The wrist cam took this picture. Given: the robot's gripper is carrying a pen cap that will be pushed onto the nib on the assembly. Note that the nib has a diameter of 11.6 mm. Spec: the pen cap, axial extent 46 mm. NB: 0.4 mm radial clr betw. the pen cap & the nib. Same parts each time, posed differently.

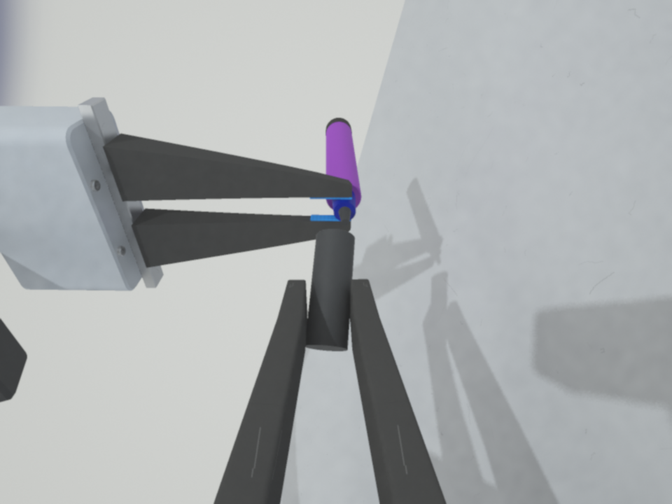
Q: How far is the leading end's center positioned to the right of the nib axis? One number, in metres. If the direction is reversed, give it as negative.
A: -0.0046

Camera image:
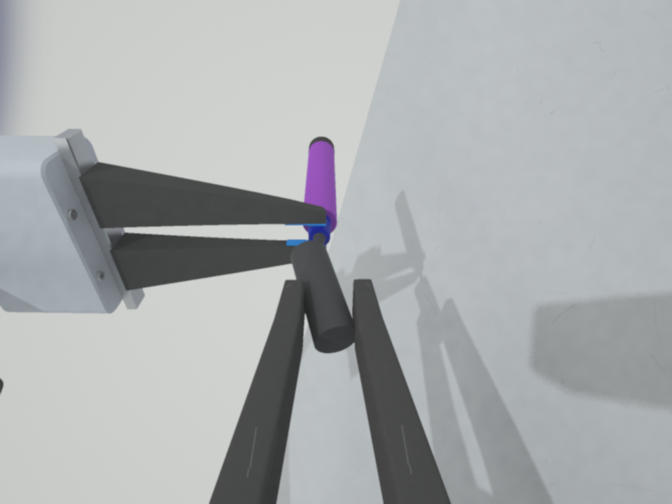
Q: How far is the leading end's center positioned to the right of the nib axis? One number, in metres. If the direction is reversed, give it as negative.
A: -0.0045
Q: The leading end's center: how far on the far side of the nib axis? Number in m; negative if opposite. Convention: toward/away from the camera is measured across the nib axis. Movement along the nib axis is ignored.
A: 0.0000

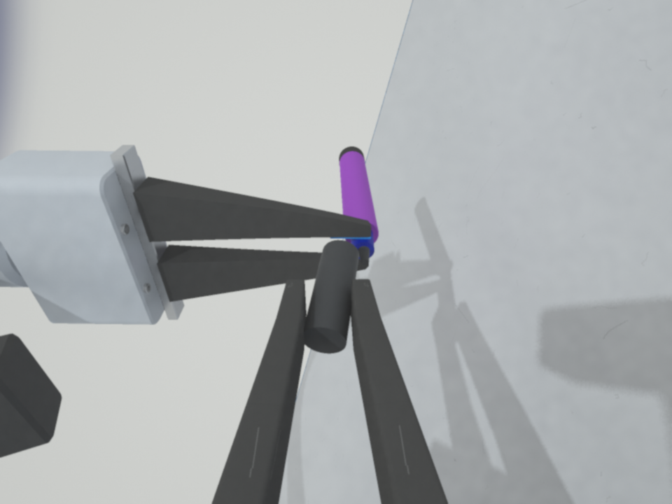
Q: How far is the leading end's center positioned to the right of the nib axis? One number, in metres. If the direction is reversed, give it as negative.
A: -0.0106
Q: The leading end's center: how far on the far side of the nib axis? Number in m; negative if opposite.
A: -0.0078

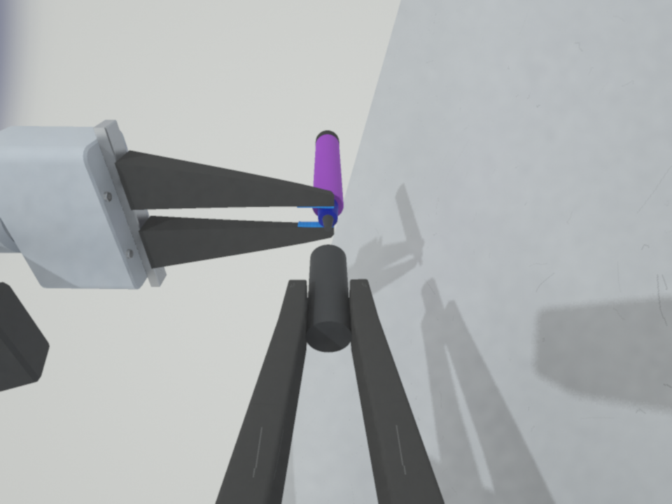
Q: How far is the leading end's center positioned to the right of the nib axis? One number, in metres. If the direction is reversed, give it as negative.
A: 0.0000
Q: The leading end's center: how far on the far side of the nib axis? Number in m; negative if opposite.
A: 0.0000

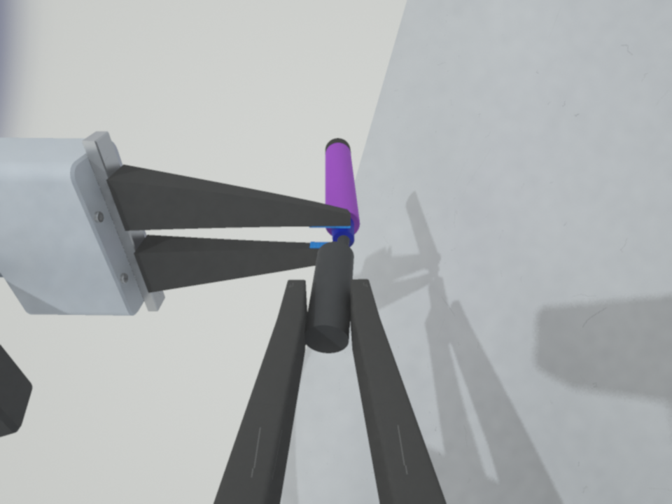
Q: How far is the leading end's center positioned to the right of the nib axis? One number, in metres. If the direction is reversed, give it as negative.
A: -0.0039
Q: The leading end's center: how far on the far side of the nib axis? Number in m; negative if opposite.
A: 0.0001

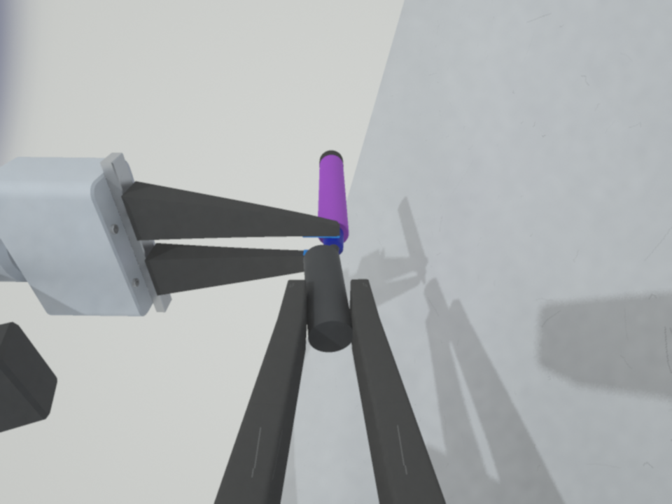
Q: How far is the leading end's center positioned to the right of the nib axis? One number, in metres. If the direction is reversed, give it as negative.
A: -0.0058
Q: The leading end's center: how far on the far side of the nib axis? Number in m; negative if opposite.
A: -0.0128
